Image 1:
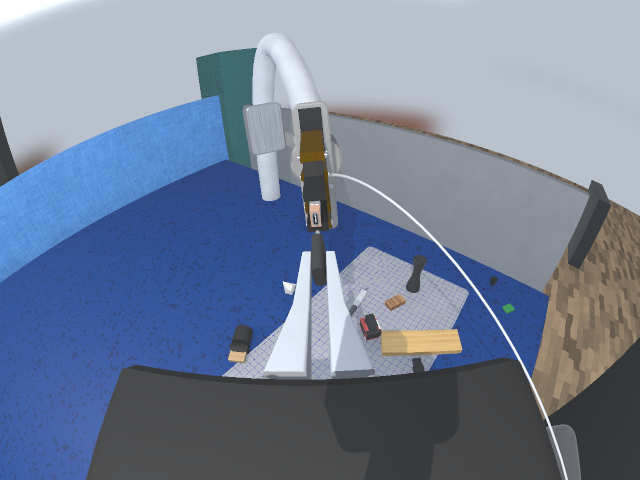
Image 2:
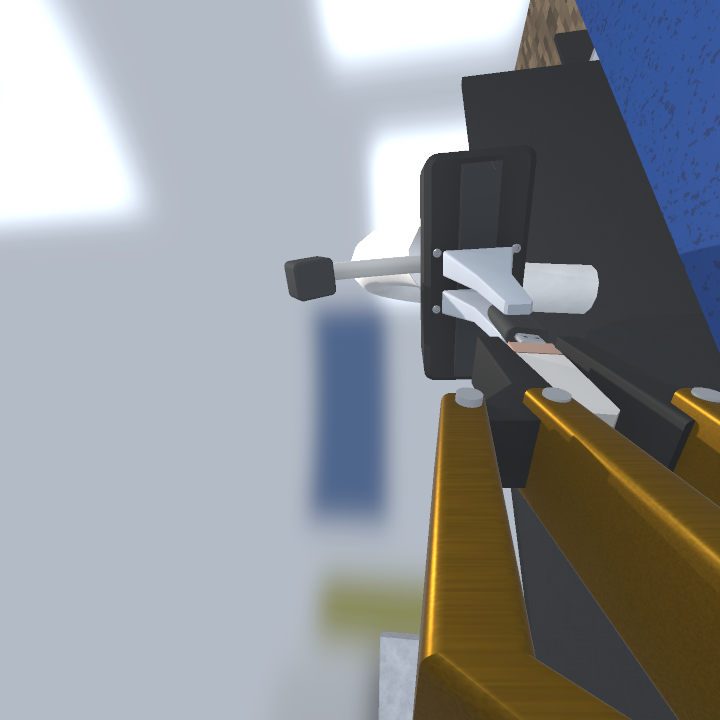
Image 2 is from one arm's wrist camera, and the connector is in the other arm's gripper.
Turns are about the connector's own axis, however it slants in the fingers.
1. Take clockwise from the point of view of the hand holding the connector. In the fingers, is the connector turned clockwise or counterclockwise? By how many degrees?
Counterclockwise, 9°
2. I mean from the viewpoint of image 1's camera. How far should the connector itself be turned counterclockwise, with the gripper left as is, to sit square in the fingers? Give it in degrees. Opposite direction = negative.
-9
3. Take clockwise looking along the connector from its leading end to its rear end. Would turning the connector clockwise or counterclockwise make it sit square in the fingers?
Counterclockwise
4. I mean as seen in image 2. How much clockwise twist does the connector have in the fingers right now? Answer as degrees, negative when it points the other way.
9
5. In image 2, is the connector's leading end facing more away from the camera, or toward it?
Toward
